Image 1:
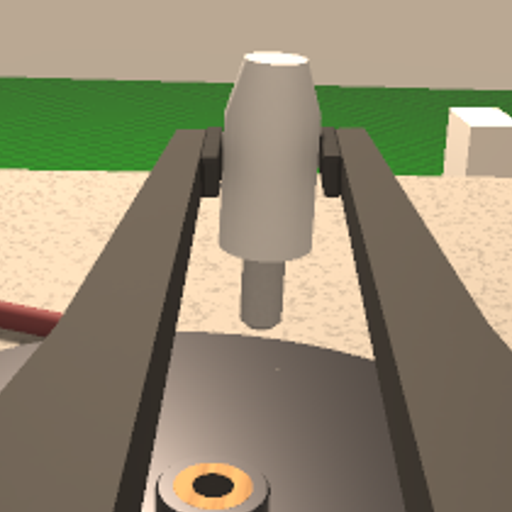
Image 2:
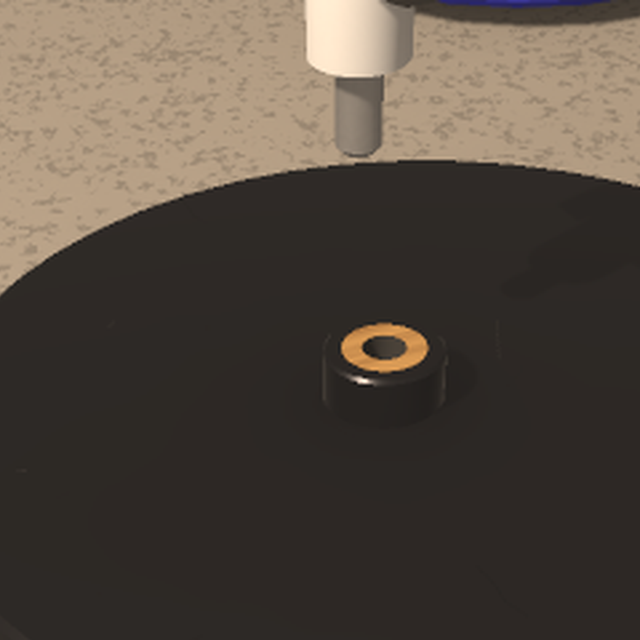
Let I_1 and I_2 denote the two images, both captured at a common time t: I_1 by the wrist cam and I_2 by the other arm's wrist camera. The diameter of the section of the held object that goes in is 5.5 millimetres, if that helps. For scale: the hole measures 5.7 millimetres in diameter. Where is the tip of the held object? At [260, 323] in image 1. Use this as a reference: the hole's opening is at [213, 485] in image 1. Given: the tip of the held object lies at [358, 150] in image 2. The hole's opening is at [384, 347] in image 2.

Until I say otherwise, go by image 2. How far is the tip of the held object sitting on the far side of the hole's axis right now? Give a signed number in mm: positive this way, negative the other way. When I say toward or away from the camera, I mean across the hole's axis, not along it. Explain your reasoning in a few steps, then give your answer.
Image 2: leading end at [358, 150], hole at [384, 347]
Image 1: leading end at [260, 323], hole at [213, 485]
Let g be the gap along the axis, d the offset away from image 2's camera, and s the offset to the right in image 2
s ≈ -3.6 mm
In image 2 it looks 22.1 mm out along the axis: 0.85 g + 0.53 d + 0.01 s = 22.1
In image 1 it looks 20.2 mm out along the axis: 0.83 g - 0.31 d - 0.46 s = 20.2
Solving: g = 23.7 mm, d = 3.7 mm
Final answer: +3.7
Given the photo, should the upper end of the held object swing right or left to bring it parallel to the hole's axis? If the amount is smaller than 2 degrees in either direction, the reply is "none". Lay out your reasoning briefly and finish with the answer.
Leading end at [358, 150]
10 mm back along its center line: [359, 63]
If it were straight, that would be at [359, 63]
The difference has a component of 0.2 px left
At about 8.94 px/mm, that's 0.2 / 8.94 = 0.0 mm
Its upper end leans asin(0.0 / 10) = 0° that way
Final answer: none
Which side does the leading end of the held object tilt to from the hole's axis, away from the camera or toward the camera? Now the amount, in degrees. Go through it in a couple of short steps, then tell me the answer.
If it were straight, the held object would be seen about 64° from end-on
It's seen about 64° from end-on
Its upper end leans 64 - 64 = 0°
Final answer: 0 degrees
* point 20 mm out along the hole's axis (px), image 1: [219, 351]
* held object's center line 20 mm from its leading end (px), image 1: [269, 176]
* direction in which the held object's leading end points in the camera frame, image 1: [-0.06, 0.96, 0.27]
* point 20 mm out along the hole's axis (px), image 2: [388, 196]
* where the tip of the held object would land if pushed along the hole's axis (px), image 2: [356, 331]
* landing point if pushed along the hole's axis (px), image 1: [251, 483]
